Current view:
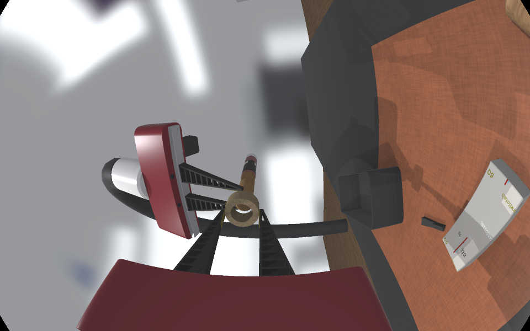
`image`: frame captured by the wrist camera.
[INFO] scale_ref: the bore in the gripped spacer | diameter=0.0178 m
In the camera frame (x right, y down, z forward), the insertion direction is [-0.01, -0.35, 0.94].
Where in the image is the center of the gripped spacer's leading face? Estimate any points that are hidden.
(243, 204)
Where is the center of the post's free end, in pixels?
(243, 205)
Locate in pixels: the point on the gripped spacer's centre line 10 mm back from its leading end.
(242, 211)
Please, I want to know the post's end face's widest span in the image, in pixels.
13
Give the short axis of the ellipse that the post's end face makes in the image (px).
11
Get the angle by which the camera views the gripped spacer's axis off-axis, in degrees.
33
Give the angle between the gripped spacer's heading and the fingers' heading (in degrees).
0
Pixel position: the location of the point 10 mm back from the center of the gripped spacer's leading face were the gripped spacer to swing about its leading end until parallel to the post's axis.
(242, 211)
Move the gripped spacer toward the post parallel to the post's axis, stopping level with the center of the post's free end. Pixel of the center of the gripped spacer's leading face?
(243, 203)
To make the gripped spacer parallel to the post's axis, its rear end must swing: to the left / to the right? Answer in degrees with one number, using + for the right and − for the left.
0
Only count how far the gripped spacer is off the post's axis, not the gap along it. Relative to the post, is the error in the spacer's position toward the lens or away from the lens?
Toward the lens
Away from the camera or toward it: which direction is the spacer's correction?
Away from the camera.
